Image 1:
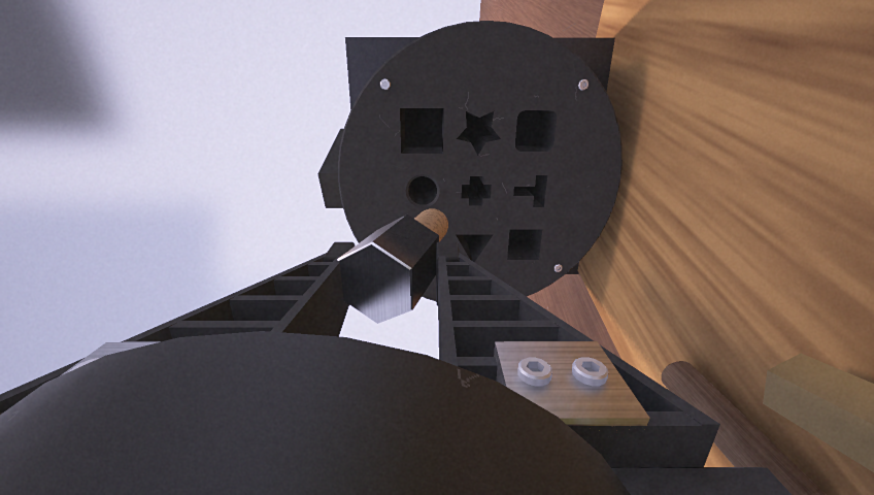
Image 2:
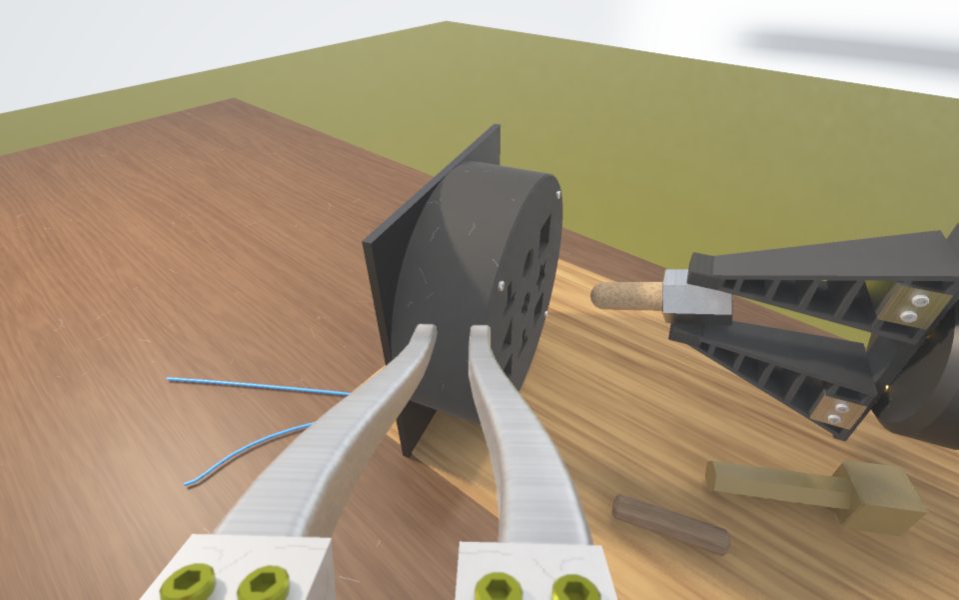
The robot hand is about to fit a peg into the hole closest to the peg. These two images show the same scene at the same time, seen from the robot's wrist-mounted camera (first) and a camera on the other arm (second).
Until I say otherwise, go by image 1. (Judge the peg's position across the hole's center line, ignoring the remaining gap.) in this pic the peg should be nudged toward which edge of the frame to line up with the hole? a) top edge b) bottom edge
a
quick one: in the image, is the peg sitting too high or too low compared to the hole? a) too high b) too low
b
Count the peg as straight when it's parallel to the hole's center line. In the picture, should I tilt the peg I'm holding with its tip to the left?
Yes
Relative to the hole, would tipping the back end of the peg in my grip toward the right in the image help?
Yes
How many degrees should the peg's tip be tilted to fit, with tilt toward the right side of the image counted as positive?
-16°
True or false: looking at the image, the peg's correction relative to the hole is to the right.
False
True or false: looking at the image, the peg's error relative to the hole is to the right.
True
